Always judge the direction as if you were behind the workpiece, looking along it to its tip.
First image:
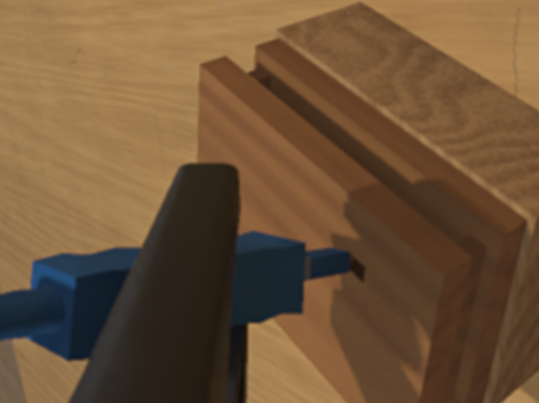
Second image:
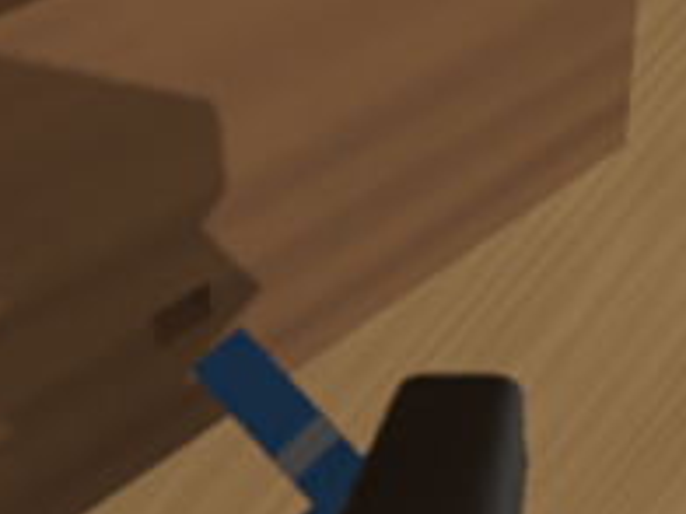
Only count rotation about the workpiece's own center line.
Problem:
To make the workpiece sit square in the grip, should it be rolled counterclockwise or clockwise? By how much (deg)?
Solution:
clockwise, 28.4°
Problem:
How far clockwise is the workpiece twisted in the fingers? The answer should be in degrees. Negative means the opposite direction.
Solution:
-28.4
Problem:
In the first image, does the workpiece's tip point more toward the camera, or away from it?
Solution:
away
